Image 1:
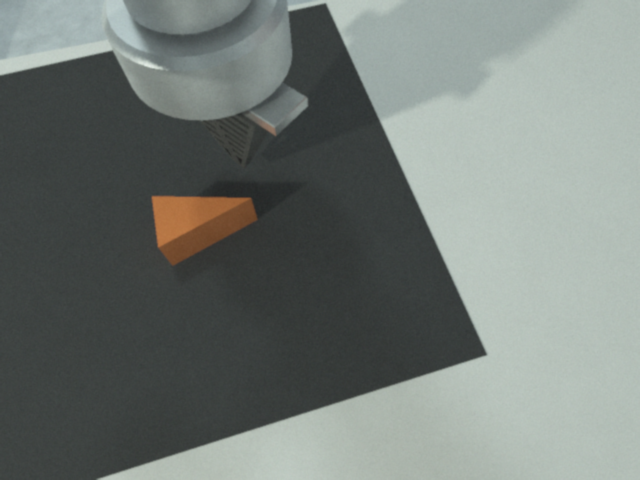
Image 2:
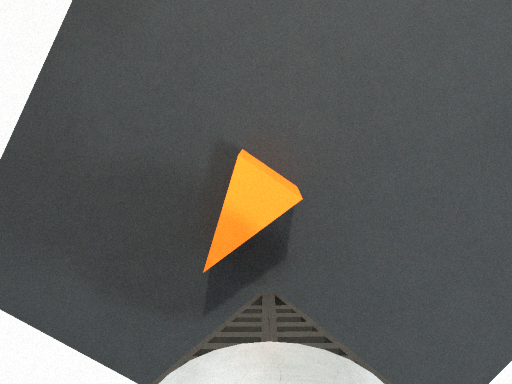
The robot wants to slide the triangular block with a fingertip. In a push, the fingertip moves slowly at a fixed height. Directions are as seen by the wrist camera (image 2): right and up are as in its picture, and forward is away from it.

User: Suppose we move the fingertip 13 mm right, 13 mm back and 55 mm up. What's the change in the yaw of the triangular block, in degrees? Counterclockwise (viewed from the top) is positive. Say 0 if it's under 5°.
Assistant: 26

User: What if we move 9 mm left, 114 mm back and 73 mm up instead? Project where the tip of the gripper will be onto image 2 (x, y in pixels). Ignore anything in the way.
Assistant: (228, 13)
